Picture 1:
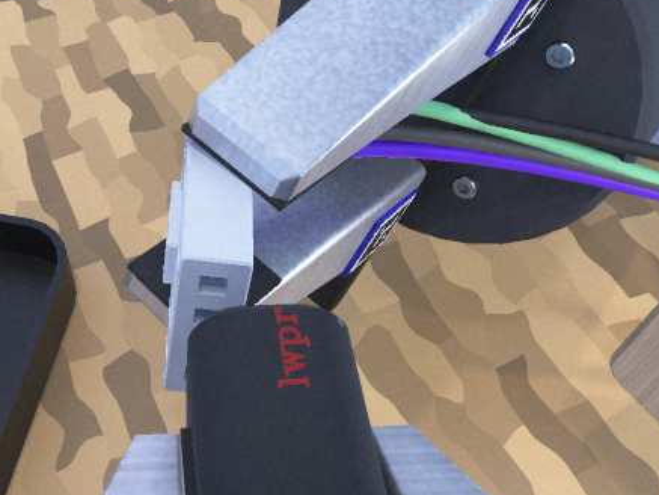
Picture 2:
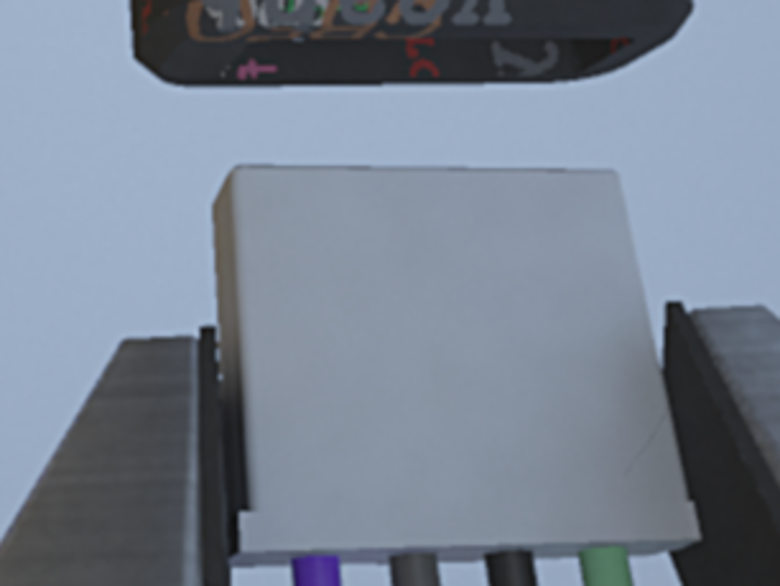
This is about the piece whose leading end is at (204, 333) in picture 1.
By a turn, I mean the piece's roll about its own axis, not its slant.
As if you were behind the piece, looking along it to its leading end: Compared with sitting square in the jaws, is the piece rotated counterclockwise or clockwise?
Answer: Clockwise
